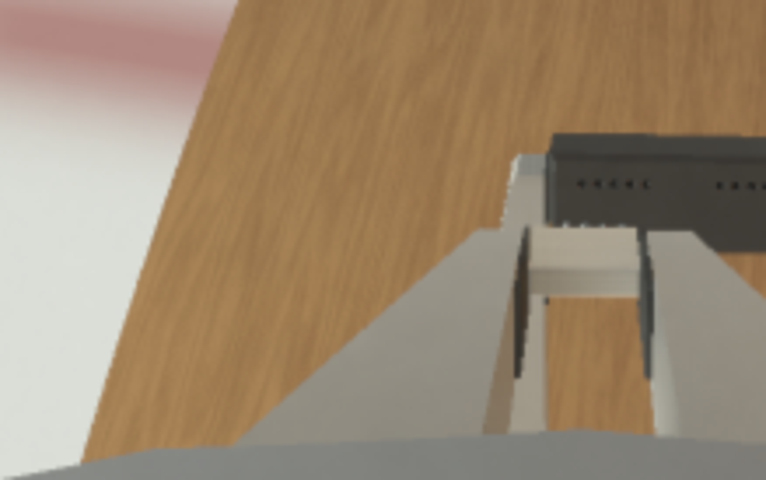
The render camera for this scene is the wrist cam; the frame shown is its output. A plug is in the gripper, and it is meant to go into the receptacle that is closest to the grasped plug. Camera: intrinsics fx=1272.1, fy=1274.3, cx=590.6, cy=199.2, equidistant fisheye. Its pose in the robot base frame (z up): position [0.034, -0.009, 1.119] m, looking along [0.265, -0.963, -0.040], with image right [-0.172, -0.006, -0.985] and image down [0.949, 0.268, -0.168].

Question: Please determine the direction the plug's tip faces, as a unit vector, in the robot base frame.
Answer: [0.00, -1.00, 0.01]

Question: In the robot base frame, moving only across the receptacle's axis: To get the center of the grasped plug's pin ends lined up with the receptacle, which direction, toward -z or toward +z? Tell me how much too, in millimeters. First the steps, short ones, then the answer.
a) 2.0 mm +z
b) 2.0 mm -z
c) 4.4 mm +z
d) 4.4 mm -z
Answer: Move to the right ≈ 4.3 mm, along [-0.17, 0.00, -0.99]
Move toward the bottom of the picture ≈ 1.0 mm, along [0.99, 0.00, -0.17]
z: 4.3 × -0.99 + 1.0 × -0.17 = -4.4 mm
Final answer: d

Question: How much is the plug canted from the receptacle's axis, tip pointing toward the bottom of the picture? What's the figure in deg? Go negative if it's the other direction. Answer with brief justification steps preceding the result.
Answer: Tip at (584, 226)
20 mm back along its center line: (584, 273)
If it were straight, that would be at (582, 273)
The difference has a component of 0.0 px toward the top of the picture
At about 7.61 px/mm, that's 0.0 / 7.61 = 0.0 mm
Its back end leans asin(0.0 / 20) = 0° that way
Final answer: 0

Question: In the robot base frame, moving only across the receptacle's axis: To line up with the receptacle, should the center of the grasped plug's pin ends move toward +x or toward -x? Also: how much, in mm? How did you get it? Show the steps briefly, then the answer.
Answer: Move to the right ≈ 4.3 mm, along [-0.17, 0.00, -0.99]
Move toward the bottom of the picture ≈ 1.0 mm, along [0.99, 0.00, -0.17]
x: 4.3 × -0.17 + 1.0 × 0.99 = 0.3 mm
Final answer: 0.3 mm +x

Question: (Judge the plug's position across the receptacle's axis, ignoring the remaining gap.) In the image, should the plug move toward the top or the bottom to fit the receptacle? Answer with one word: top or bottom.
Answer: bottom

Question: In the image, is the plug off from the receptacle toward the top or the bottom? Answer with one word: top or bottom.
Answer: top

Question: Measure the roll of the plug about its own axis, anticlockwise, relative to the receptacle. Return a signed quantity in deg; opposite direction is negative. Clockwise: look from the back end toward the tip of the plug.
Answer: 0

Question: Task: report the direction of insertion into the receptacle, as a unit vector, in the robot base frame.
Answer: [0.00, -1.00, 0.00]

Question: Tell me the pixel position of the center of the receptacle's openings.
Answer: (614, 184)

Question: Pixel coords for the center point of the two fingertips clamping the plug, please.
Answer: (584, 266)

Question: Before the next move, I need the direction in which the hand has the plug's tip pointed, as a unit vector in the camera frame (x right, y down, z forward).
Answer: [0.00, -0.27, 0.96]

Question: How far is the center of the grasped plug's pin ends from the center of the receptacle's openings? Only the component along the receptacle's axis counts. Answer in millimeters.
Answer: Can't tell exactly when looking along the axis: about 16 to 37 mm. A side view would help.

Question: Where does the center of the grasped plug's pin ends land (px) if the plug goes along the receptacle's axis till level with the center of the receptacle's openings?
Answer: (587, 178)

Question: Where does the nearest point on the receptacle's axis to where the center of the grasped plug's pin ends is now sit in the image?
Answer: (615, 233)
